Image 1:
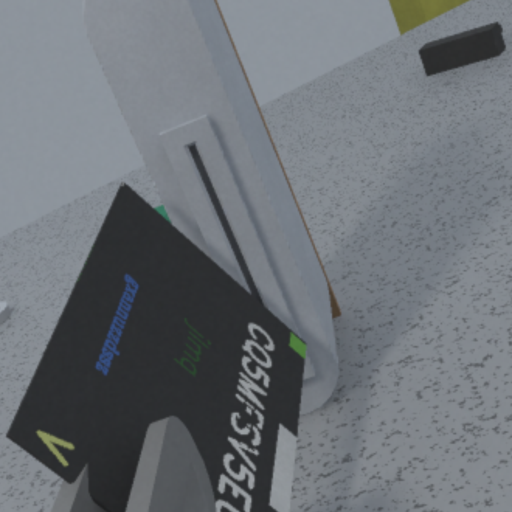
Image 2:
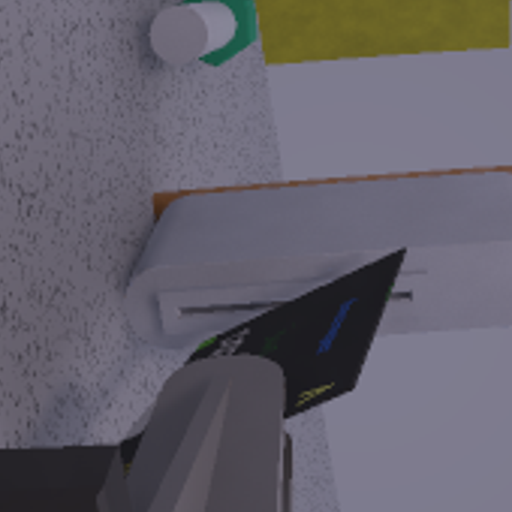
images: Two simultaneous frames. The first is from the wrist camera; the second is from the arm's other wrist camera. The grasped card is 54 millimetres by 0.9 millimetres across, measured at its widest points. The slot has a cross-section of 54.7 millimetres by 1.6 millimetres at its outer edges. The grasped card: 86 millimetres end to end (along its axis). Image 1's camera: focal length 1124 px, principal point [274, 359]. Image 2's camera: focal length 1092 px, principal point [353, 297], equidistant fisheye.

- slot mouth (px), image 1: [240, 261]
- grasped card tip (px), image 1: [217, 266]
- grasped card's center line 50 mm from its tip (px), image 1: [183, 402]
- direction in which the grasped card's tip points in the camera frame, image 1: [0.08, -0.55, 0.83]
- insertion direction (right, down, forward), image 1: [0.00, -0.41, 0.91]
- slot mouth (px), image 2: [293, 304]
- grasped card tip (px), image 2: [301, 297]
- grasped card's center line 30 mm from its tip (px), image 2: [274, 339]
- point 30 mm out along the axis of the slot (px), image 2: [286, 363]
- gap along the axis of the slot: 5.8 mm
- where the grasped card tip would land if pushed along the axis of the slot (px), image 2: [302, 287]
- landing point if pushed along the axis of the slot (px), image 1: [218, 257]
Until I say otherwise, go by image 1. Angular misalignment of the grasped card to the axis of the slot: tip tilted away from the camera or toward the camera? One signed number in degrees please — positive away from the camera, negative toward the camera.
-10
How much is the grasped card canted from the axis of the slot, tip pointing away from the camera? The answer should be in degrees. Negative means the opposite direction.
-10
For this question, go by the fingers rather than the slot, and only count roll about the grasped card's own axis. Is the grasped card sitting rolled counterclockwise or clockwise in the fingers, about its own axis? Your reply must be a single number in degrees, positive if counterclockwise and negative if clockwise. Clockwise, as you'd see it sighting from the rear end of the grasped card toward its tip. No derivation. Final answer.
24
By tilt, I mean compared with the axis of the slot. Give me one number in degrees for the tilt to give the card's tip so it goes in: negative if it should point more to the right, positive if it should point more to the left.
+3°
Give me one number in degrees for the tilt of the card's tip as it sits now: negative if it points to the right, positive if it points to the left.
-3°
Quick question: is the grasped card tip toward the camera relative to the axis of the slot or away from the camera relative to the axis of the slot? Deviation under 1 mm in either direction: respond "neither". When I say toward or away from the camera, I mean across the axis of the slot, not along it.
neither
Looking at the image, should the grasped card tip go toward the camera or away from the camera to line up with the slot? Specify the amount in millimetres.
away, 0.2 mm
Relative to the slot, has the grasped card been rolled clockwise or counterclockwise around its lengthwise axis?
counterclockwise
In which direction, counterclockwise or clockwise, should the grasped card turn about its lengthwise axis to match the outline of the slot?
clockwise
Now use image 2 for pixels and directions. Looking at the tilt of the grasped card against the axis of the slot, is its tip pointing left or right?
right
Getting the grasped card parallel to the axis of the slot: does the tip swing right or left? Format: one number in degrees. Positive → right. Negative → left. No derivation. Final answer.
-9
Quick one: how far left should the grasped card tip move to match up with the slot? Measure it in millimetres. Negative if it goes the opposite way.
1.6
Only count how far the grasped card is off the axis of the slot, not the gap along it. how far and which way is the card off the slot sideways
1.6 mm right
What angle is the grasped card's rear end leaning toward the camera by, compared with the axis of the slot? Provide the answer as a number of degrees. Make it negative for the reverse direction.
6
